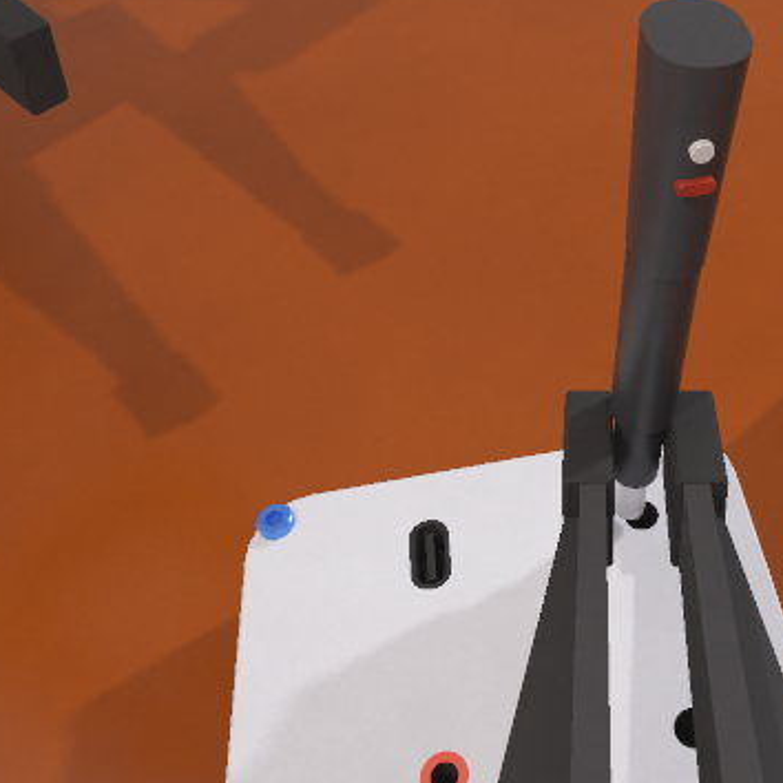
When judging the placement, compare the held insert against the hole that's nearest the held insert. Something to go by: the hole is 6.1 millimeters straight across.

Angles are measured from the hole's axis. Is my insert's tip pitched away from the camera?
Yes.
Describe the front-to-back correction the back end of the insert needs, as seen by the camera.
Leaning away from the camera
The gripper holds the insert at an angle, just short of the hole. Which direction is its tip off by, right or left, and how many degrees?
Left, 6 degrees
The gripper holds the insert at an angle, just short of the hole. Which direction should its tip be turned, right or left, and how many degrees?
Right, 6 degrees
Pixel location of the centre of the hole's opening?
[641, 515]
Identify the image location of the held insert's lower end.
[628, 507]
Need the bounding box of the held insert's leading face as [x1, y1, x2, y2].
[613, 494, 643, 520]
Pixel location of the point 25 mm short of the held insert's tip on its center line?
[640, 424]
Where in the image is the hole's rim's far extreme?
[640, 500]
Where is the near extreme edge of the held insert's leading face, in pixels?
[629, 520]
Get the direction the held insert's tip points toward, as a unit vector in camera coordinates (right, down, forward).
[-0.03, 0.66, 0.75]
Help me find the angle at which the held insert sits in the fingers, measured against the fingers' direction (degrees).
74
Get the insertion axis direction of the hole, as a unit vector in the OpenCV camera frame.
[0.08, 0.69, 0.72]
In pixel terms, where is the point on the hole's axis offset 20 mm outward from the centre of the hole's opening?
[638, 448]
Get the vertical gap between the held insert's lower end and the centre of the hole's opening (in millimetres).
3
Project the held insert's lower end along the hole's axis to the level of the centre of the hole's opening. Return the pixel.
[629, 516]
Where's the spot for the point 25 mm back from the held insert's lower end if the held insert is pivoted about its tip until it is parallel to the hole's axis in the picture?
[622, 419]
